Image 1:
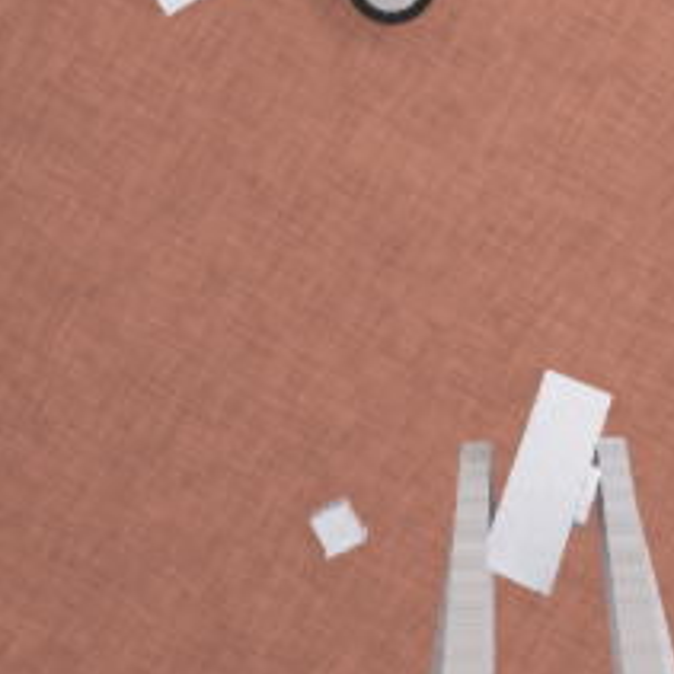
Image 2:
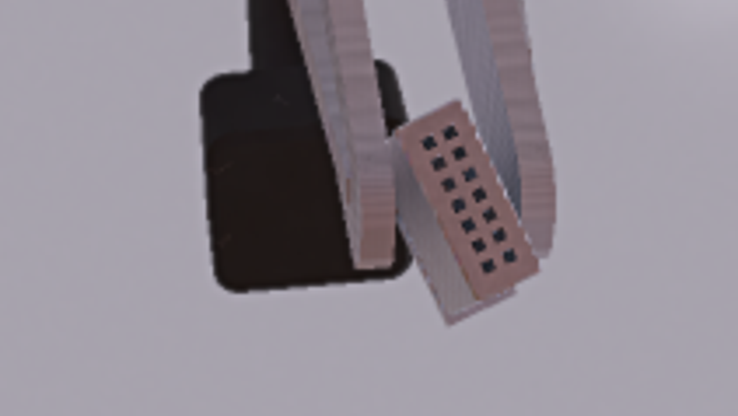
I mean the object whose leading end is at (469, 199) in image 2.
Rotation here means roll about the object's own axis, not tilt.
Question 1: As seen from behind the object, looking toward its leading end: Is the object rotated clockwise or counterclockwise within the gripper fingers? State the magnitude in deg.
Clockwise, 23.3 deg
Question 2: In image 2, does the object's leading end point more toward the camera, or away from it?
Toward
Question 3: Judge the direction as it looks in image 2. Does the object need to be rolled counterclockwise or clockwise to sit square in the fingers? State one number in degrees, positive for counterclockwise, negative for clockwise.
-23.3
